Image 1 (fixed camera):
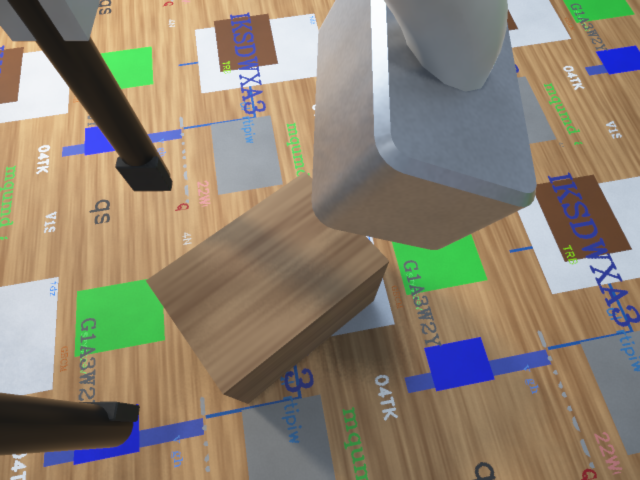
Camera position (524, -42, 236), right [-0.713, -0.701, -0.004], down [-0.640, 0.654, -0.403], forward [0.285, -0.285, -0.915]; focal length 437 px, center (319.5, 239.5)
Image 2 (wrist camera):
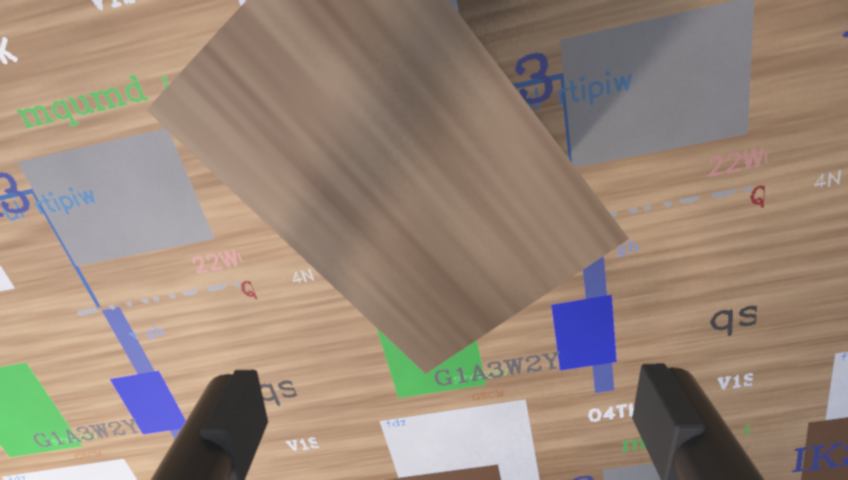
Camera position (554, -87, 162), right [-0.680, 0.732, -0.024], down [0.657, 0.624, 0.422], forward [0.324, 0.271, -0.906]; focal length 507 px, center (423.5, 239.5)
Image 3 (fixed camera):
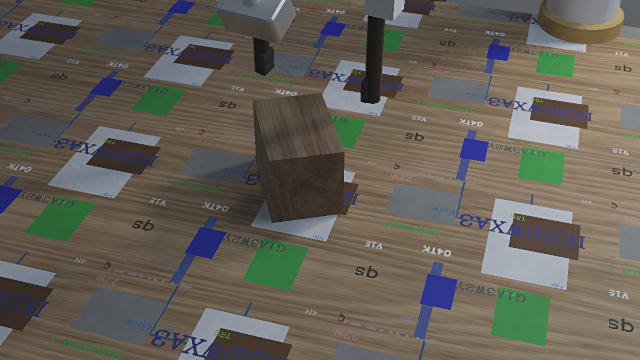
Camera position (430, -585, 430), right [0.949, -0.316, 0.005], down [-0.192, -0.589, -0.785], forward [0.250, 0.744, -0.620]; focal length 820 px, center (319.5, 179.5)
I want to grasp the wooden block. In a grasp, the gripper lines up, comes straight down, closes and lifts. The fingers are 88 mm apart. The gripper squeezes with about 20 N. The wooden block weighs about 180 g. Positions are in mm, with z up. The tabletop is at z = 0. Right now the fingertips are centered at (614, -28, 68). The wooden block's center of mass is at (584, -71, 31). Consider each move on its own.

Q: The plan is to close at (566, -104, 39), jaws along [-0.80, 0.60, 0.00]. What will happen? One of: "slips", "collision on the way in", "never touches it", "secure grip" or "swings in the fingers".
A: slips

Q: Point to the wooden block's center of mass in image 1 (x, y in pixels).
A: (275, 292)

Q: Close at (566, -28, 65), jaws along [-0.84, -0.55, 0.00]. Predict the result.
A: The fingers miss it, and close on air.

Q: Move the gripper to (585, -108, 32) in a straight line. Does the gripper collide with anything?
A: Yes.

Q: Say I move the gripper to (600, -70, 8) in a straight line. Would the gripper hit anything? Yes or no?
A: Yes
